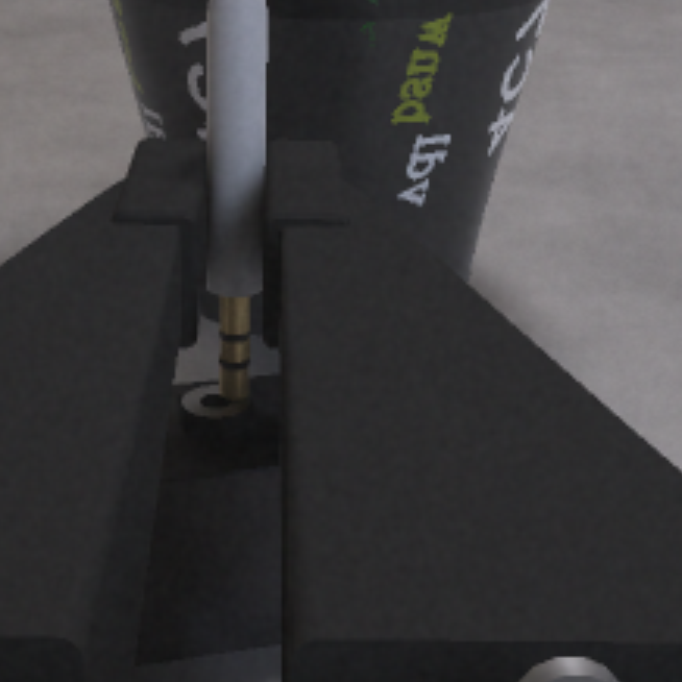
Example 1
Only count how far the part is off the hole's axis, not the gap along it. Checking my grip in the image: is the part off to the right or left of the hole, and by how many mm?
Right, 2.2 mm

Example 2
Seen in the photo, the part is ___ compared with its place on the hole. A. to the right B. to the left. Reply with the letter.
A

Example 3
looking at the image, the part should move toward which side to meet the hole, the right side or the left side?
the left side
